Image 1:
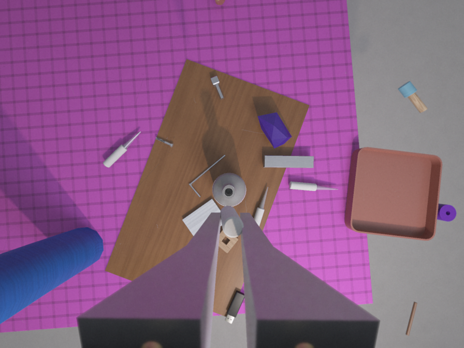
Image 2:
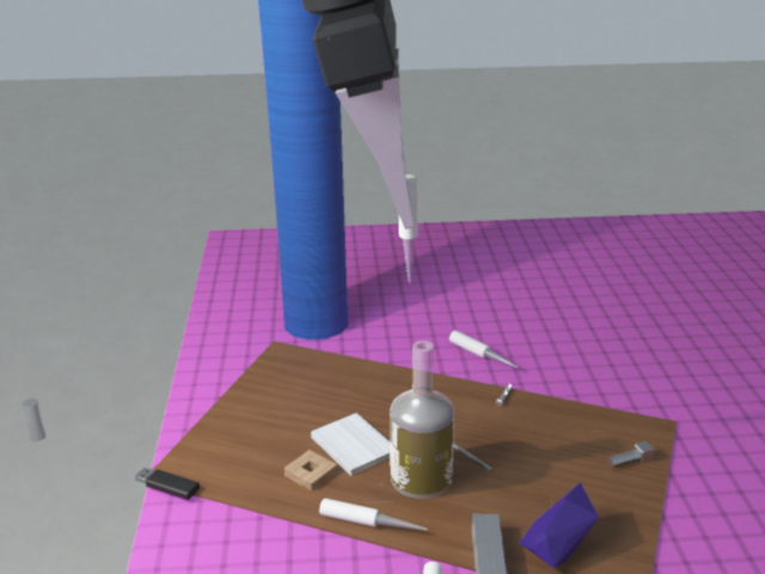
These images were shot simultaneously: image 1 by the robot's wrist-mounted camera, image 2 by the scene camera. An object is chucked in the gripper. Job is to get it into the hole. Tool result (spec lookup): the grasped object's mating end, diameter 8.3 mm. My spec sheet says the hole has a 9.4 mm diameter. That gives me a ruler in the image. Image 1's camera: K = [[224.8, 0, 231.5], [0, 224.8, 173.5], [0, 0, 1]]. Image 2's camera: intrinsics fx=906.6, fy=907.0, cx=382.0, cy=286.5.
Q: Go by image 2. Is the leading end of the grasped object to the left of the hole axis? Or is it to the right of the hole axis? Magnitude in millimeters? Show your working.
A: Tip at [409, 282], hole at [423, 346]
Gap along the axis ≈ 50.2 mm
Pushed straight in, it lands at [409, 344]
Its miss has a component of 13.7 px to the left
Scale that way ≈ 1.39 px/mm
Offset = 13.7 / 1.39 = 9.9 mm
Answer: Left, 9.9 mm
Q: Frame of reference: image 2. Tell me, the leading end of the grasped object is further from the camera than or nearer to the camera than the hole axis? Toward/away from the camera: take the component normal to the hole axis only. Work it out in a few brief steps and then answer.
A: Tip at [409, 282], hole at [423, 346]
Gap along the axis ≈ 50.2 mm
Pushed straight in, it lands at [409, 344]
Its miss has a component of 1.7 px further from the camera
Scale that way ≈ 0.72 px/mm
Offset = 1.7 / 0.72 = 2.4 mm
Answer: Further
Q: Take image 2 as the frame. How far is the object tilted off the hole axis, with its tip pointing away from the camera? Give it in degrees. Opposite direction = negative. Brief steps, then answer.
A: If it were straight, the object would be seen about 63° from end-on
It's seen about 58° from end-on
Its rear end leans 63 - 58 = 5° nearer to the camera, so its tip points further from the camera
Answer: 5
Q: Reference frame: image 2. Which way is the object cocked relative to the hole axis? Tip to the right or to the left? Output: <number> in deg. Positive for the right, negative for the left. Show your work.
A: Tip at [409, 282]
50 mm back along its center line: [408, 219]
If it were straight, that would be at [410, 216]
The difference has a component of 2.1 px to the left
At about 1.5 px/mm, that's 2.1 / 1.5 = 1.4 mm
Its rear end leans asin(1.4 / 50) = 2° that way, so its tip points to the right
Answer: 2
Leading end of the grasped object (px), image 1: [225, 206]
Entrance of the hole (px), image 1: [228, 192]
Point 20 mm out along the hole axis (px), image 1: [228, 193]
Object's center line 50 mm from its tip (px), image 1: [229, 216]
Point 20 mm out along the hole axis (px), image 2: [423, 321]
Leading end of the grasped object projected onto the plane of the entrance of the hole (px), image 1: [226, 200]
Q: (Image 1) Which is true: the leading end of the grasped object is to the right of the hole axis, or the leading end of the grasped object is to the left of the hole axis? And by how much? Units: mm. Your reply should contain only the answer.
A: Left, 2.7 mm
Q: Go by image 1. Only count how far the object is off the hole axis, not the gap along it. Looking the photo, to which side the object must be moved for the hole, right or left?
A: Right
